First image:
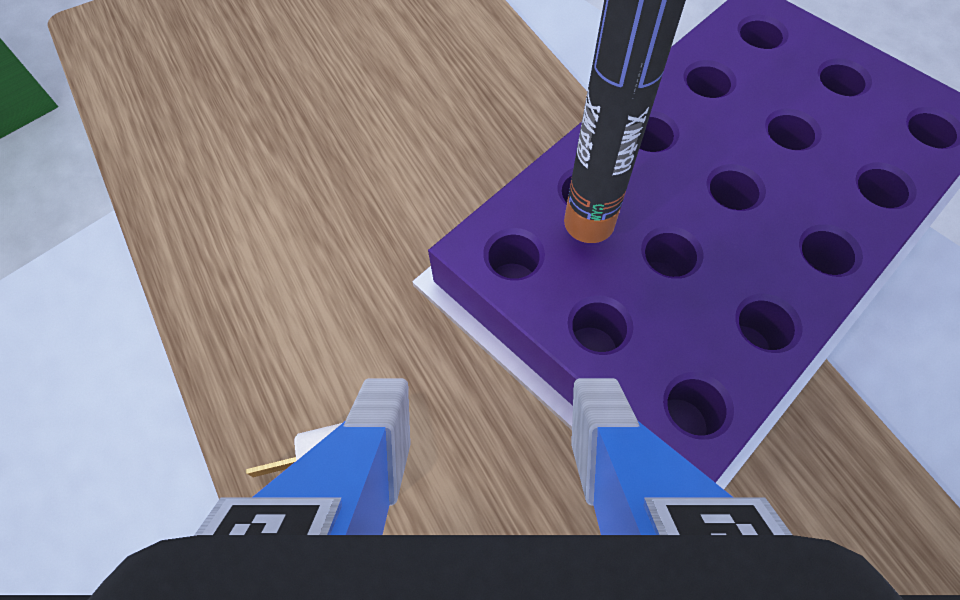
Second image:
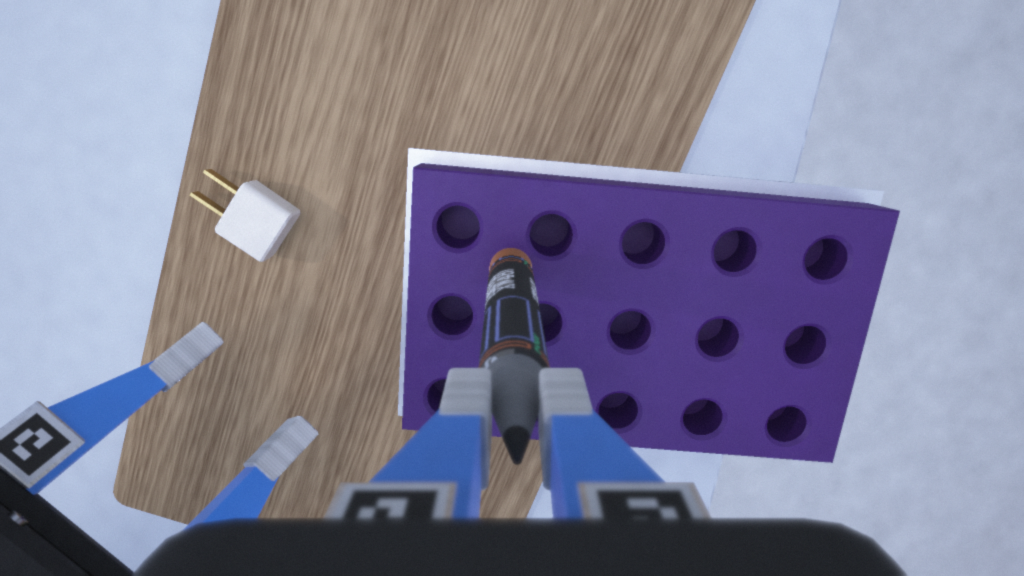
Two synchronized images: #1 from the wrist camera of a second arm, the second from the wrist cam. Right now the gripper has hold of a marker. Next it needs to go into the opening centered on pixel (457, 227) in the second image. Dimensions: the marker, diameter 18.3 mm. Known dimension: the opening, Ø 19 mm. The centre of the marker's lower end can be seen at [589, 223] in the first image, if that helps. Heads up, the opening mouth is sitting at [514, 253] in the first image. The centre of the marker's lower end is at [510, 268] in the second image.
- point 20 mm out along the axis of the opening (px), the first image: [515, 222]
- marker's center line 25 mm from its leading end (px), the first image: [599, 179]
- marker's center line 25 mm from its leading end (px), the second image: [511, 283]
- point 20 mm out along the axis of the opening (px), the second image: [453, 236]
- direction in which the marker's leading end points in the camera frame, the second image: [-0.01, -0.27, 0.96]
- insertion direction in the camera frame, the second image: [0.00, -0.27, 0.96]
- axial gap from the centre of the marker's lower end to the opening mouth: 8.2 mm
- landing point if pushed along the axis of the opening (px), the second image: [510, 263]
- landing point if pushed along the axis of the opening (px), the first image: [586, 235]
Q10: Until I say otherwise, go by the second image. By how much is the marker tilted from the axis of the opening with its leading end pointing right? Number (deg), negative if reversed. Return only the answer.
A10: -0.4
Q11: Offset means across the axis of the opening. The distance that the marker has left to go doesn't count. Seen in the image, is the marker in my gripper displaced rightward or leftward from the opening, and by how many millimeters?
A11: Rightward, 23.1 mm
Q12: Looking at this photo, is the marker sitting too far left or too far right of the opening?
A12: It's sitting too far right.
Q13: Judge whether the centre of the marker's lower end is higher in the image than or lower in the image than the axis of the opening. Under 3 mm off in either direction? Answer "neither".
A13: lower
